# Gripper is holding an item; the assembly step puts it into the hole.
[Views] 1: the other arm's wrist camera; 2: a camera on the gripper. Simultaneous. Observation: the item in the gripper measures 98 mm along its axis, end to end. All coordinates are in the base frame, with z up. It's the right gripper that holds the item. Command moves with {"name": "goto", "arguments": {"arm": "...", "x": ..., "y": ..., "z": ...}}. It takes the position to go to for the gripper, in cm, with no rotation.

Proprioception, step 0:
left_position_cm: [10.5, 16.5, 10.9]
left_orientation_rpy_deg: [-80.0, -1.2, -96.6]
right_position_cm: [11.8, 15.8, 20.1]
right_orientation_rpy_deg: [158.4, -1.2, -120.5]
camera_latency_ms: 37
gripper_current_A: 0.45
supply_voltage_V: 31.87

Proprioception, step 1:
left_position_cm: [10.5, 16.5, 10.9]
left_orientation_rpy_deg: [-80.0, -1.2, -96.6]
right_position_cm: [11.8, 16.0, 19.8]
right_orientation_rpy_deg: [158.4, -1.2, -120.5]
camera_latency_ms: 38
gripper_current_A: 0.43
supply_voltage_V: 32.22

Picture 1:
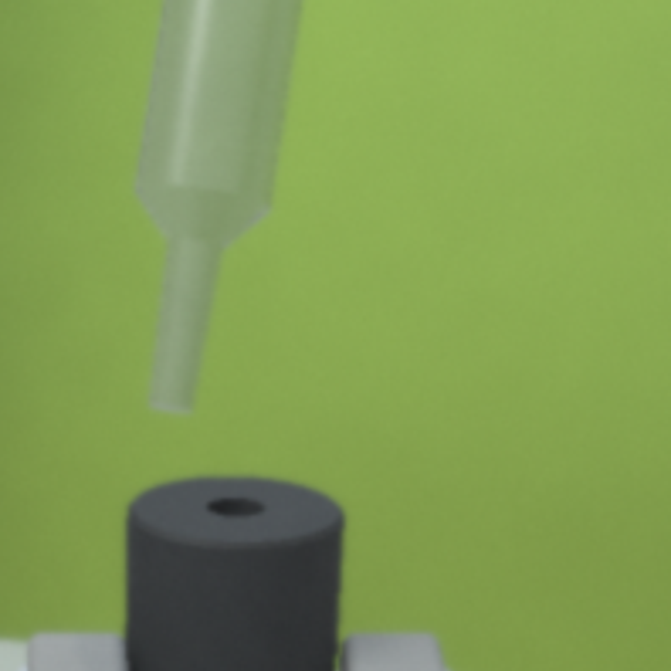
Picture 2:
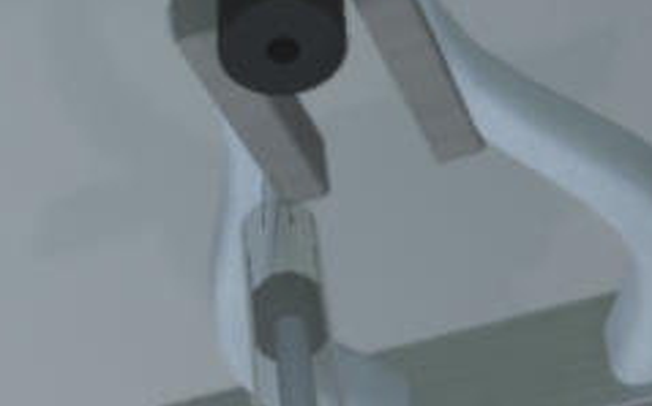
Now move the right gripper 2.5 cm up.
{"name": "goto", "arguments": {"arm": "right", "x": 11.8, "y": 16.0, "z": 22.3}}
